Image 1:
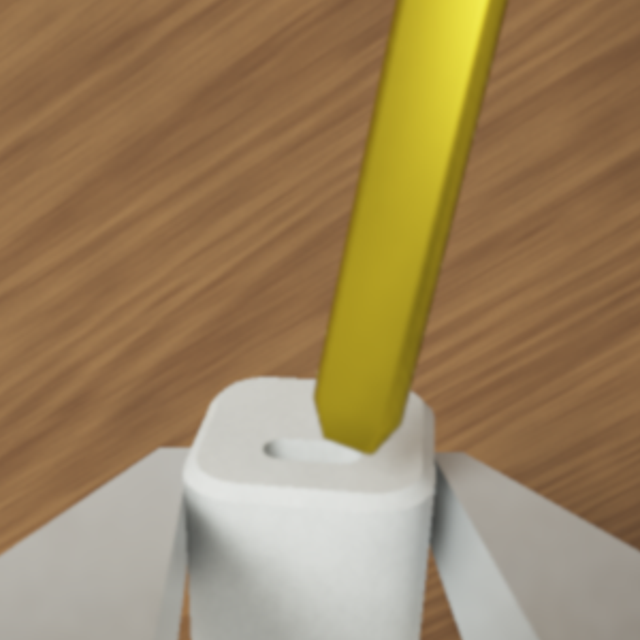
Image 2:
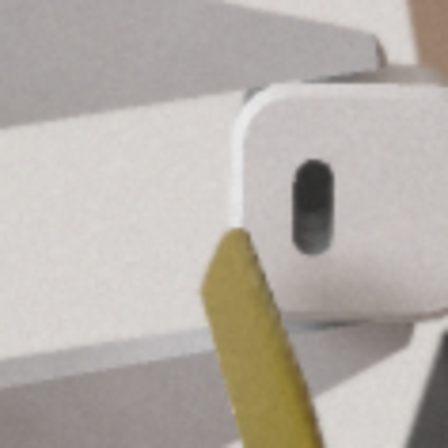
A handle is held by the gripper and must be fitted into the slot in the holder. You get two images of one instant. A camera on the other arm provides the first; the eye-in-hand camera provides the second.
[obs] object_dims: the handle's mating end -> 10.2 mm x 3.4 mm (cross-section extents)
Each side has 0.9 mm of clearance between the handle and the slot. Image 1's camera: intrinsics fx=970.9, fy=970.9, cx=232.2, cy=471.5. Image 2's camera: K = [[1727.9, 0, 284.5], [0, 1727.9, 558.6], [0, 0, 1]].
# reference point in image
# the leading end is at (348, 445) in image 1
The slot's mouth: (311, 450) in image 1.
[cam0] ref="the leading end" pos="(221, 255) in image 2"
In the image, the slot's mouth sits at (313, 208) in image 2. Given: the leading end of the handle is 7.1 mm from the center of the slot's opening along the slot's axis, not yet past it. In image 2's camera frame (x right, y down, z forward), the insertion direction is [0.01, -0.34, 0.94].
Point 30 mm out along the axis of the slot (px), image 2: (315, 250)
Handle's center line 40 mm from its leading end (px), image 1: (442, 34)

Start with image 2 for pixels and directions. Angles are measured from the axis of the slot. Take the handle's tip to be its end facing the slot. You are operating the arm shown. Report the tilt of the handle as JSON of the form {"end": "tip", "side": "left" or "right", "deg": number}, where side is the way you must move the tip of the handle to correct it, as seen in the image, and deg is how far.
{"end": "tip", "side": "right", "deg": 8.6}
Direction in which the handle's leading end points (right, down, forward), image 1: [-0.17, 0.91, 0.38]

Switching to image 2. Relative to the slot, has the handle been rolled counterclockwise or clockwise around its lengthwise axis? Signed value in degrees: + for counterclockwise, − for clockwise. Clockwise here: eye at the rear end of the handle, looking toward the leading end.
-23.8
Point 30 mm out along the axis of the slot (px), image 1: (318, 198)
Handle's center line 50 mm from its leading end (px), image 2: (278, 429)
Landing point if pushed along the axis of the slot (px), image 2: (224, 245)

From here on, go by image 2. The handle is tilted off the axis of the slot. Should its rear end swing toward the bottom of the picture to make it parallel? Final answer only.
No

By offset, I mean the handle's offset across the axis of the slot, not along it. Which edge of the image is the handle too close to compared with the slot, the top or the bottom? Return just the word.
bottom

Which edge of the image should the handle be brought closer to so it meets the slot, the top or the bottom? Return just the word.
top

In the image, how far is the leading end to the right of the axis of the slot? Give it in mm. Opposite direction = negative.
-11.2

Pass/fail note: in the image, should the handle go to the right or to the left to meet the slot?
To the right
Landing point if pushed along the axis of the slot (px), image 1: (345, 502)
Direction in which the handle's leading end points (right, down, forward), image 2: [-0.14, -0.49, 0.86]

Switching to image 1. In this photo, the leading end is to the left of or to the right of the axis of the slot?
Right

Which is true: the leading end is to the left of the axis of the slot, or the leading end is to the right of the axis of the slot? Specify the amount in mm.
Right, 4.0 mm
